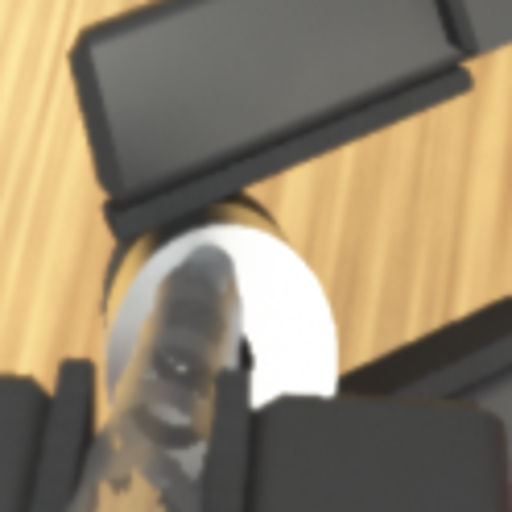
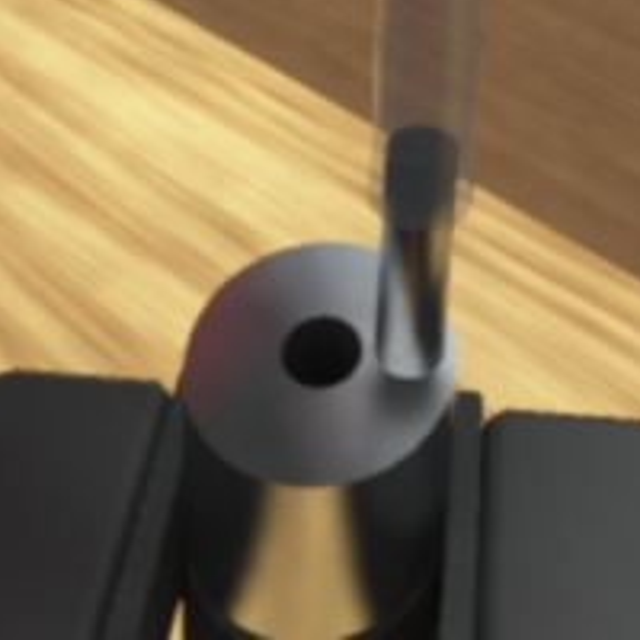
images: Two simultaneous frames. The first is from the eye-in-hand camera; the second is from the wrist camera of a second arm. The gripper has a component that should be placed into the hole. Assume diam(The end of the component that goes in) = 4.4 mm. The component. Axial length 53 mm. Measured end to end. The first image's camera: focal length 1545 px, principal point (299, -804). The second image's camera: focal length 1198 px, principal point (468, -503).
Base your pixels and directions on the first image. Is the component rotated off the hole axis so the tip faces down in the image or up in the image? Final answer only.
Up
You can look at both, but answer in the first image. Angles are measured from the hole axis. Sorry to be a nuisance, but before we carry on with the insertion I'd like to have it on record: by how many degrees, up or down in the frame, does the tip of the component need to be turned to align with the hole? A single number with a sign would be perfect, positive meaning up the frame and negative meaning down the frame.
-3°
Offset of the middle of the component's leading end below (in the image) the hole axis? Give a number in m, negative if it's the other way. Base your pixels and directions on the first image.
-0.0053
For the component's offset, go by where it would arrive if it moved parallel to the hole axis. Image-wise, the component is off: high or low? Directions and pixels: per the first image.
High
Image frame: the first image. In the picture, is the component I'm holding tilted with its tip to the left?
No
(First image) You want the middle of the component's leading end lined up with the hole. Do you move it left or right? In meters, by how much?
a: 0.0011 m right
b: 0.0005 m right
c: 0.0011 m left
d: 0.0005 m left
a
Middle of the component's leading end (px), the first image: (209, 278)
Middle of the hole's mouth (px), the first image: (221, 363)
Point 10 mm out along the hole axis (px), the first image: (233, 402)
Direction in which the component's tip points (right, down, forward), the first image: [0.03, 0.38, 0.92]
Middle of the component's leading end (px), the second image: (409, 350)
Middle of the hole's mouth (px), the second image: (321, 351)
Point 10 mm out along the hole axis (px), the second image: (326, 209)
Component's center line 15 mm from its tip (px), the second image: (424, 106)
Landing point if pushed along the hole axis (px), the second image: (408, 368)
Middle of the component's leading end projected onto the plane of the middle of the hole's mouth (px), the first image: (207, 275)
